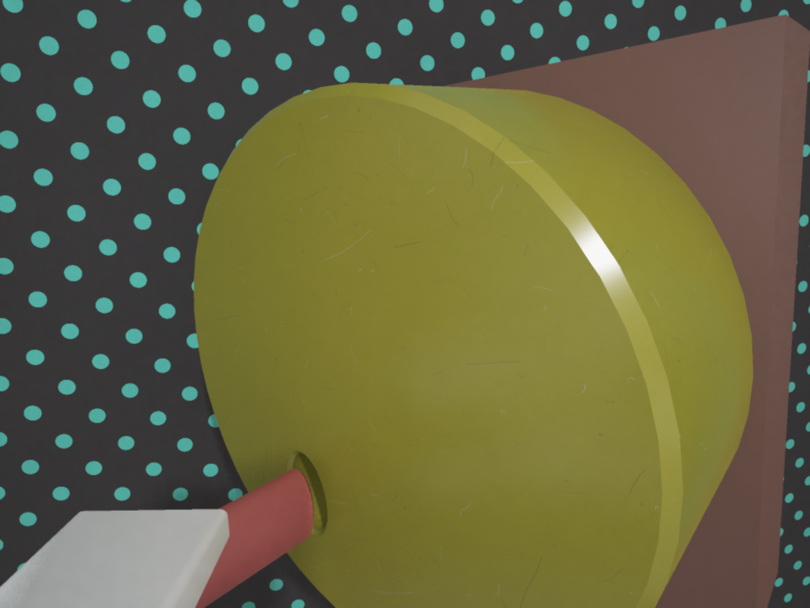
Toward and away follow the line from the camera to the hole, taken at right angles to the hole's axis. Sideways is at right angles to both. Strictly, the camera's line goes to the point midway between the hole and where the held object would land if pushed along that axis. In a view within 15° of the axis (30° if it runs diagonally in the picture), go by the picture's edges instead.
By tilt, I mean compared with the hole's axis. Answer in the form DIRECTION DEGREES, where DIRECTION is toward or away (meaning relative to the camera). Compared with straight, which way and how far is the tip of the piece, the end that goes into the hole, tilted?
away 4
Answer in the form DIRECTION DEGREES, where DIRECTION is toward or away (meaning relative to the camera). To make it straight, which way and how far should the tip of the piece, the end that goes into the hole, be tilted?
toward 4
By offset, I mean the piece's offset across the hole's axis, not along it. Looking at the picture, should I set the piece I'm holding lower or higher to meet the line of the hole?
higher
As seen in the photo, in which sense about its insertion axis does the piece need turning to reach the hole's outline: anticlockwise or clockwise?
anticlockwise
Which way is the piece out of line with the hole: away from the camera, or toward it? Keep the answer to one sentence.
It is out of line toward the camera.
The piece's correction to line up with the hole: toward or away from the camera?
Away
